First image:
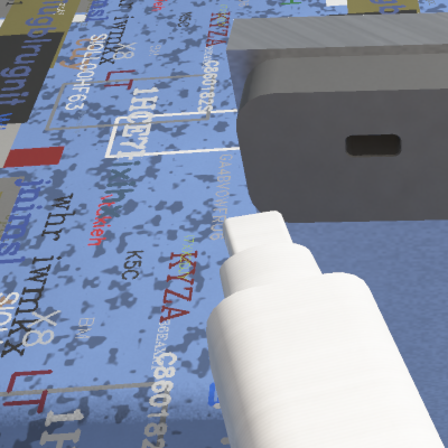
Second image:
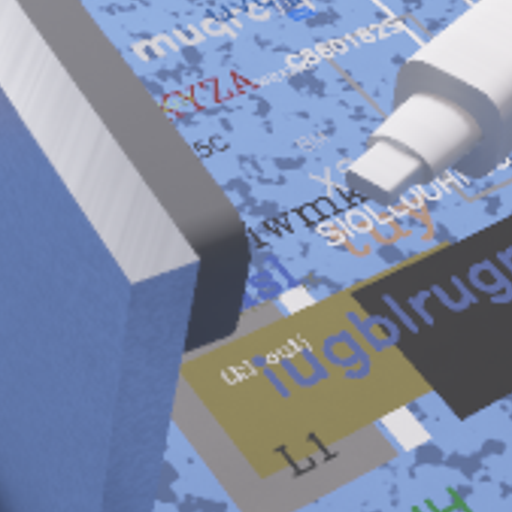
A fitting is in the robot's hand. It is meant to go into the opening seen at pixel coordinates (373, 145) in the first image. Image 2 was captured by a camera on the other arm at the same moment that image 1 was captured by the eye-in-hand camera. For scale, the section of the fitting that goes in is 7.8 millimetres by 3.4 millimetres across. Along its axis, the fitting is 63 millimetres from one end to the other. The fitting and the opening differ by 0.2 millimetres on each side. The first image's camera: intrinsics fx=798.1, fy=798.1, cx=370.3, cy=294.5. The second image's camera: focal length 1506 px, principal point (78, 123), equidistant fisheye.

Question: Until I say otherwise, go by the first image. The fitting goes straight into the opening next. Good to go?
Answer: Not yet. Swing the fitting's rear end 19.1° to the left and 3.8° further from the camera, pivoting on its tip. Twist it 5.9° anticlockwise, as seen from its rear end. Move the fitting 16 mm to the right and 2 mm further from the camera. Then slide it straight in.
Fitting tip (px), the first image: (251, 224)
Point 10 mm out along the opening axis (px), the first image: (372, 187)
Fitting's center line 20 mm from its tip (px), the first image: (290, 333)
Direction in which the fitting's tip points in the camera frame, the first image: [-0.32, -0.68, 0.66]
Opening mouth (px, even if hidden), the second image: (172, 182)
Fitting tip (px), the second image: (367, 188)
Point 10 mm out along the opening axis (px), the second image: (233, 161)
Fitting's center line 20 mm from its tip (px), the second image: (445, 119)
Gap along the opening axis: 22 mm
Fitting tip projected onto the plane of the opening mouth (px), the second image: (231, 237)
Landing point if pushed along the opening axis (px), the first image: (268, 124)
